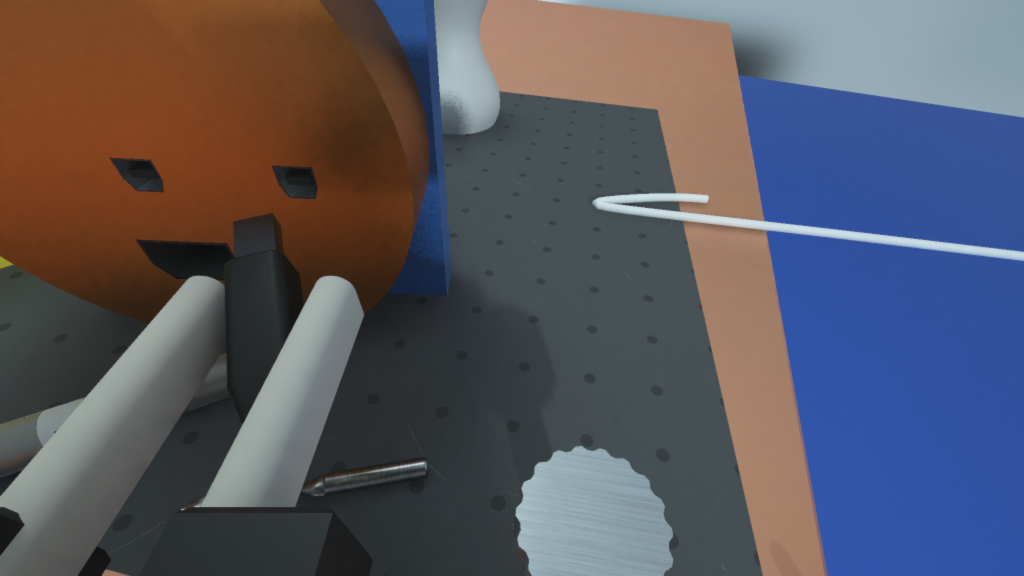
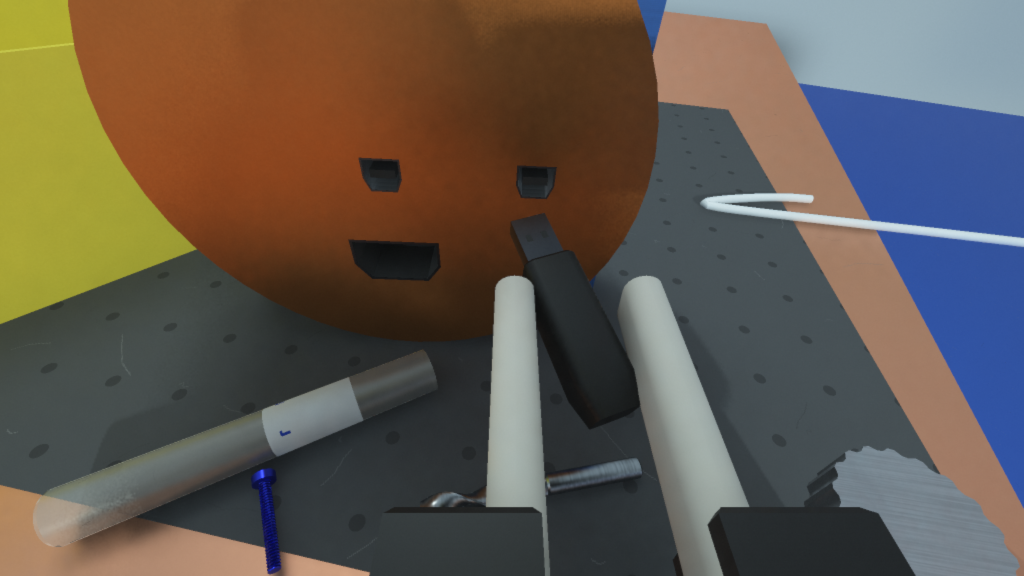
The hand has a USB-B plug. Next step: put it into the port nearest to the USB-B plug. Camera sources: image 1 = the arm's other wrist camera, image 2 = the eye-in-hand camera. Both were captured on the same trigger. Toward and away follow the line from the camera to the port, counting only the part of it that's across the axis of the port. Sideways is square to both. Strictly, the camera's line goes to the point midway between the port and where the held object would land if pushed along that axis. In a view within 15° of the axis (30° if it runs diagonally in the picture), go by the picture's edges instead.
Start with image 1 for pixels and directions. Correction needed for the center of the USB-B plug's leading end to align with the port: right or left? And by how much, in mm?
0.5 mm right
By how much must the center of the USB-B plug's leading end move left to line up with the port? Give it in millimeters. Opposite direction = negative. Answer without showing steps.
-0.5
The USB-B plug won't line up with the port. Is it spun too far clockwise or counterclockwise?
It's spun 3° too far counterclockwise.
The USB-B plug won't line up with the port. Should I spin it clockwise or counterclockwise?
Spin it 3° clockwise.
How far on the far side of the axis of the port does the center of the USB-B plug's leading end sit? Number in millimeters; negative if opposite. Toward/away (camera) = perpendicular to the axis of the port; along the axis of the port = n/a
3.3
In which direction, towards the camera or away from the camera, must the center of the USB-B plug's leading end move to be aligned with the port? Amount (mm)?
3.3 mm towards
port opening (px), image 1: [297, 182]
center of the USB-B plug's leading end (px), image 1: [260, 226]
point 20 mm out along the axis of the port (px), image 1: [262, 228]
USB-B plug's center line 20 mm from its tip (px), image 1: [266, 300]
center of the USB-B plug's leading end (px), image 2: [526, 226]
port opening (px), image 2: [535, 182]
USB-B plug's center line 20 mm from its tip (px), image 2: [560, 300]
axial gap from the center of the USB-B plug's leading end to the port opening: 16.4 mm
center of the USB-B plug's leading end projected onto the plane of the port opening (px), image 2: [524, 189]
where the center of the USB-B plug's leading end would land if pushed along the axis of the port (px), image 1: [289, 189]
